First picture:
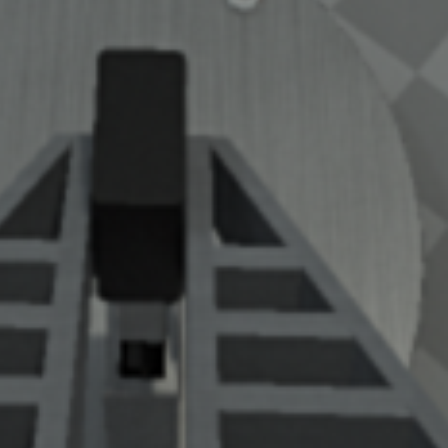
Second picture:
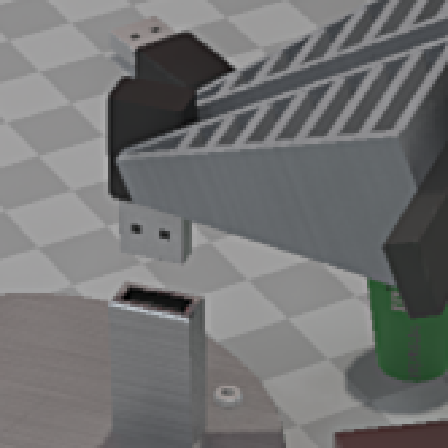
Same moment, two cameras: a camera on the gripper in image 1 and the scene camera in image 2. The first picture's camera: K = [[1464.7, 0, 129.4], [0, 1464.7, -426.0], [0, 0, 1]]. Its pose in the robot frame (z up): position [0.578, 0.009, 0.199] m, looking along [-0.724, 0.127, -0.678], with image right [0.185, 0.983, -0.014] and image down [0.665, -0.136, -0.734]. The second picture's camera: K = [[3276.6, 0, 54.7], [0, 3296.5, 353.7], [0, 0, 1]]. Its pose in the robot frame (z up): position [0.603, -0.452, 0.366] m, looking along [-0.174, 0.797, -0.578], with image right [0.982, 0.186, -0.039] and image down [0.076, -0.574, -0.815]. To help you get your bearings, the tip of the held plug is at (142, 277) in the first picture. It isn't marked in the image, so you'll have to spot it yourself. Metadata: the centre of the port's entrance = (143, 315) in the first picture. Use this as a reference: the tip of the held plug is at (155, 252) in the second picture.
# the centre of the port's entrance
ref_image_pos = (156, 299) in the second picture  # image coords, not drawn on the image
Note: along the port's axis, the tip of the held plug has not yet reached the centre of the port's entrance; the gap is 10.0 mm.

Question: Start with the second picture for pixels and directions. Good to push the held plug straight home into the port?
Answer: Yes. It's lined up and straight, so push it straight in.
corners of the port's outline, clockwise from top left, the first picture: (122, 254), (167, 256), (165, 380), (118, 378)
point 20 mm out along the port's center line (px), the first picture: (142, 233)
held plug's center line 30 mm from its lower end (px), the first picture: (140, 135)
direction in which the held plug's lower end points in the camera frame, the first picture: [0.01, 0.73, 0.68]
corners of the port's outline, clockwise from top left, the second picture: (129, 285), (194, 299), (184, 313), (119, 300)
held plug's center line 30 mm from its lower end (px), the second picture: (152, 104)
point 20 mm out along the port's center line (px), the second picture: (154, 203)
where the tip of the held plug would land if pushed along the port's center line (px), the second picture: (157, 299)
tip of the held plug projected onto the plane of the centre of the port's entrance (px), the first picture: (143, 316)
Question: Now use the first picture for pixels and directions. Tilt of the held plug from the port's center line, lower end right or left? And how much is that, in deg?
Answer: 0°
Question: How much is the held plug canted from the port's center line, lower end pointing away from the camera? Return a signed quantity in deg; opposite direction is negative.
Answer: 0
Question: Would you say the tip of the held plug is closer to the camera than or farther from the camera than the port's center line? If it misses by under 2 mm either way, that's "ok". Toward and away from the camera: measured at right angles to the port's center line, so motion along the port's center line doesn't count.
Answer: ok
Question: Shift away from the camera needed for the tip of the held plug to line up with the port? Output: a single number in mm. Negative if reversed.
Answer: +0.1
